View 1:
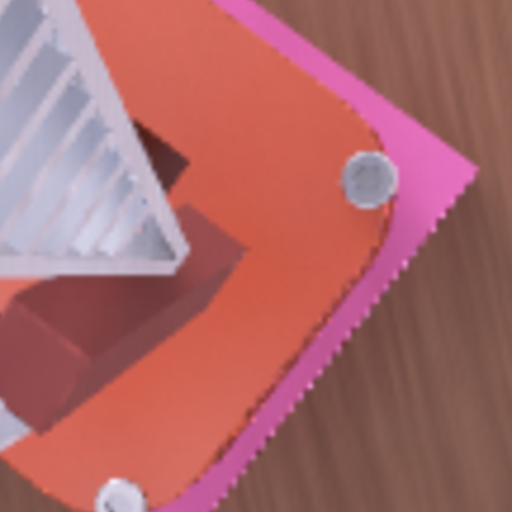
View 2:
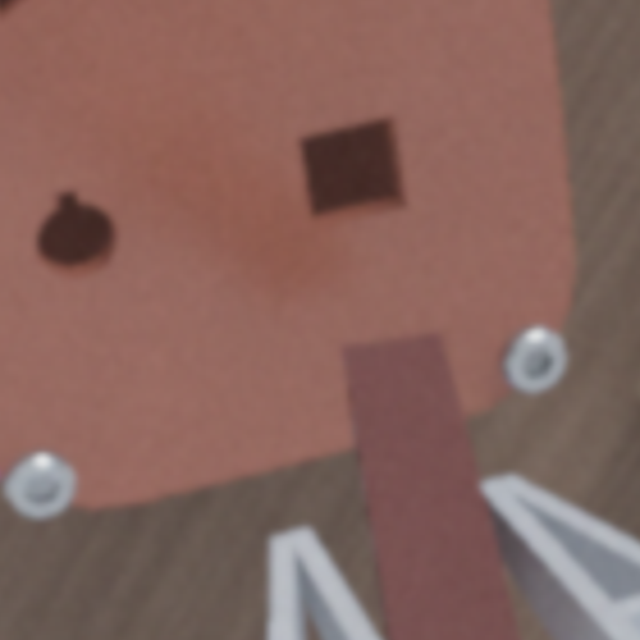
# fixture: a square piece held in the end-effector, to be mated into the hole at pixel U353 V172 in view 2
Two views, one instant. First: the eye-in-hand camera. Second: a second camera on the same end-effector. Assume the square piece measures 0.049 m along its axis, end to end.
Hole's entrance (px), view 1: [139, 169]
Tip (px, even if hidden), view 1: [197, 255]
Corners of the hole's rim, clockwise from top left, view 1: [132, 116], [191, 161], [147, 222], [89, 178]
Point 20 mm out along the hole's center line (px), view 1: [97, 163]
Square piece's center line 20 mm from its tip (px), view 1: [137, 294]
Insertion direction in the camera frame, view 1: [0.25, -0.13, 0.96]
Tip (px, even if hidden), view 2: [395, 379]
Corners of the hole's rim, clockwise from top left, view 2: [298, 138], [393, 115], [406, 207], [313, 229]
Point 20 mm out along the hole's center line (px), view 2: [428, 261]
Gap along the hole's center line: 13.4 mm
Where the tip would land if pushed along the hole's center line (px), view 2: [350, 313]
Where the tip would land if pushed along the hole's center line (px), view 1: [218, 253]
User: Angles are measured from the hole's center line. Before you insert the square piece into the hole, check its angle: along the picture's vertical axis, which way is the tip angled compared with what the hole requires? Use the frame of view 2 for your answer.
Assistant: Up
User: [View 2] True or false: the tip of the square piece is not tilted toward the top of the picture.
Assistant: False
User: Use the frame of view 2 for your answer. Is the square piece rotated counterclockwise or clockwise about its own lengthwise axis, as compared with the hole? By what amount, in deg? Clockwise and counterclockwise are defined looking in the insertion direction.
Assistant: 0°
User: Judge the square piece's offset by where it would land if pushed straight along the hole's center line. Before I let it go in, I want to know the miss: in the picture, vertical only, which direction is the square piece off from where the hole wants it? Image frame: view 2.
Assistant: Down
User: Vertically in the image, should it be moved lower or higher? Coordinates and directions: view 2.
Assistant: Higher
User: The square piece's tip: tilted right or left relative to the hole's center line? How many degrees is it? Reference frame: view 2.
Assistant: 11° right
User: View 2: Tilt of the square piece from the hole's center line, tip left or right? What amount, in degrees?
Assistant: 11° right
